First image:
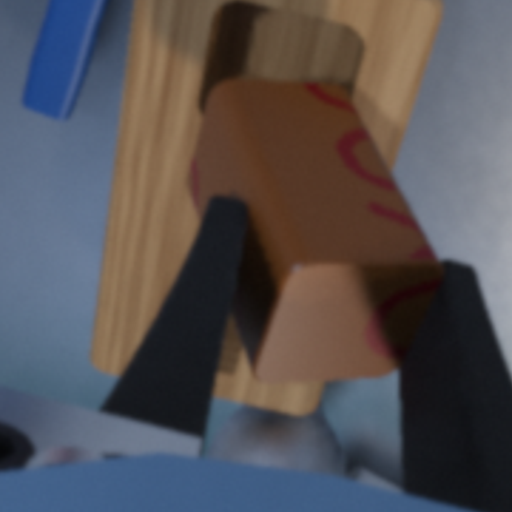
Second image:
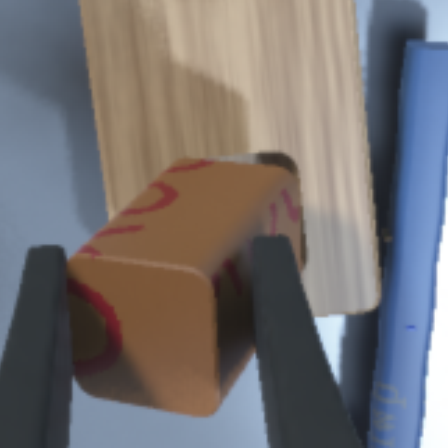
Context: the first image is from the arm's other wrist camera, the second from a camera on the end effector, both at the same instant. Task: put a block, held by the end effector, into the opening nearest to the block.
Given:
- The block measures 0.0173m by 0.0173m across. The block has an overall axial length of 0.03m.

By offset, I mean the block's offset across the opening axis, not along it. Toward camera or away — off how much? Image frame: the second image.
3.1 mm toward the camera.

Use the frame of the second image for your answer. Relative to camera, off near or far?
Near

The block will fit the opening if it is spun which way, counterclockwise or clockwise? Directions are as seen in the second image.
counterclockwise

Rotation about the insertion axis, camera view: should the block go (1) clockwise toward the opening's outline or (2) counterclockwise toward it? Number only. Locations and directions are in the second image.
2

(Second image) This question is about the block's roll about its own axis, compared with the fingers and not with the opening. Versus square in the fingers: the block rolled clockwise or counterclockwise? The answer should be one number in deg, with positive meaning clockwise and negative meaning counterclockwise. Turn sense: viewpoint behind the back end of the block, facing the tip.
0

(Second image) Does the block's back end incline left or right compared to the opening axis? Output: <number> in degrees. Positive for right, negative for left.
-23

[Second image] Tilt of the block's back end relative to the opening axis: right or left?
Left

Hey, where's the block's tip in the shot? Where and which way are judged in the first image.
(266, 139)

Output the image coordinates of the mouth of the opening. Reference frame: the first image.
(279, 77)

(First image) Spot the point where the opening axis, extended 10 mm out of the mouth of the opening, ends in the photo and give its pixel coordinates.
(268, 123)

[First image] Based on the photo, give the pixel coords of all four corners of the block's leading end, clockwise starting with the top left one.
(212, 75), (353, 82), (314, 196), (181, 195)

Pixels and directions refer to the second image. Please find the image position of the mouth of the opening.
(234, 221)

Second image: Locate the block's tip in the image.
(235, 224)

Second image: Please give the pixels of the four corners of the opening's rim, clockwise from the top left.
(157, 163), (296, 148), (309, 278), (174, 292)

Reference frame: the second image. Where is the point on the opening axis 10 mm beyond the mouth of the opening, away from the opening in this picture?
(239, 250)

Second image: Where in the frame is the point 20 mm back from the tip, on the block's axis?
(175, 293)

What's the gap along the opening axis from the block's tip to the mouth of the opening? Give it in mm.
9.0 mm

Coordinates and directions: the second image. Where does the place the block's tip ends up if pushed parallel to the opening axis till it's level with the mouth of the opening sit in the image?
(231, 200)

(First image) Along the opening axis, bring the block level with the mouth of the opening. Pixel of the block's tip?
(275, 98)

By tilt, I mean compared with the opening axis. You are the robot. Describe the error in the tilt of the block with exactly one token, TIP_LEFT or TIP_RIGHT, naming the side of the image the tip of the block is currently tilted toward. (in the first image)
TIP_LEFT
